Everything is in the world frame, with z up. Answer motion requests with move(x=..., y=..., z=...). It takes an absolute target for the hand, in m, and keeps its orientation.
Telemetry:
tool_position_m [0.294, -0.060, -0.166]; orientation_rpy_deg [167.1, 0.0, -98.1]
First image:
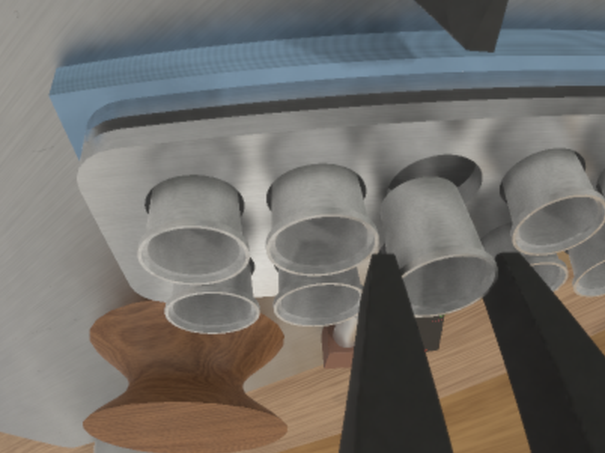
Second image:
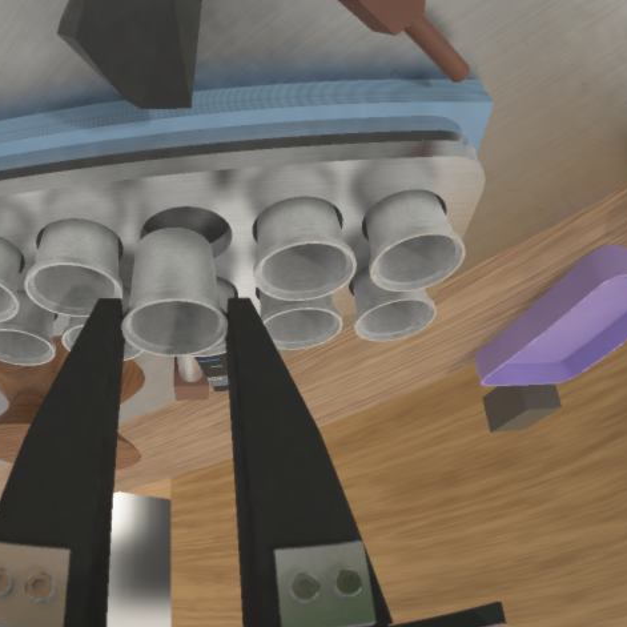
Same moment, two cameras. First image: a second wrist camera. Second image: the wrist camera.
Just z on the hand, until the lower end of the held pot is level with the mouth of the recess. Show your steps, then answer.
Now at [0.294, -0.060, -0.166]
Move by [0.000, 0.000, -0.003]
x: 0.294 + 0.000 = 0.294
y: -0.060 + 0.000 = -0.060
z: -0.166 - 0.003 = -0.169
Final answer: move(x=0.294, y=-0.060, z=-0.169)
